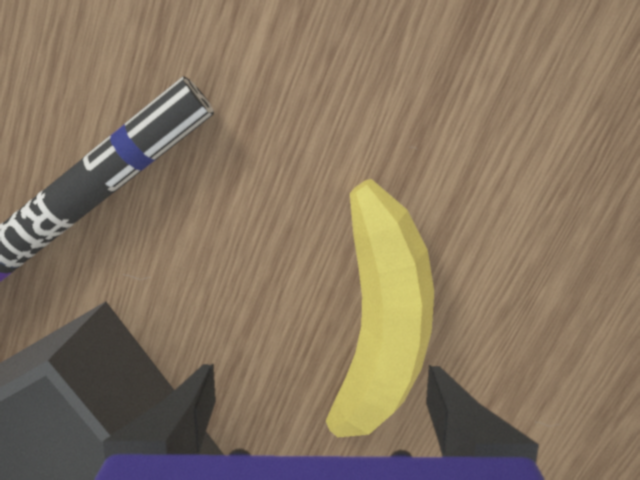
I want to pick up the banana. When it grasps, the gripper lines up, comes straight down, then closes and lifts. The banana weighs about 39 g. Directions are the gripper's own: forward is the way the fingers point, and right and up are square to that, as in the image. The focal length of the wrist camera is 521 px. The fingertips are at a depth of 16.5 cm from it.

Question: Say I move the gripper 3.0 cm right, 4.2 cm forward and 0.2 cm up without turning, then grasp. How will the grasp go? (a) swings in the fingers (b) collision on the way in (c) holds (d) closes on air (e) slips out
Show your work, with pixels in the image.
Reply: Open fingertips: (313, 319) and (484, 320)
Their height above the table: 1.0 cm
Way in: clear.
The fingers overlap it by 1.4 cm from their tips.
Width at the pads: 2.7 cm
Once gripped, the pads press on it about 5° from head-on.
Weight: about 39 g
Center of mass: (385, 326), 0.4 cm horizontally from the middle of where it's gripped
The pads can hold that.
Answer: c

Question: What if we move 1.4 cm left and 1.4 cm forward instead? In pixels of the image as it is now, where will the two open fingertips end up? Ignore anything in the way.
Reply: (183, 358) and (379, 360)

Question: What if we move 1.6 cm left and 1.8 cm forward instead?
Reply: (178, 353) and (370, 355)

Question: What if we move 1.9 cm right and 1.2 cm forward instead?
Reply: (279, 363) and (477, 365)

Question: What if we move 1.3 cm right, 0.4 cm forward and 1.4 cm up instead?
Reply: (257, 337) and (470, 338)

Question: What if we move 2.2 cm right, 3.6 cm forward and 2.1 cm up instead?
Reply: (290, 278) and (471, 279)

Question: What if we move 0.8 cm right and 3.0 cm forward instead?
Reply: (251, 337) and (432, 339)
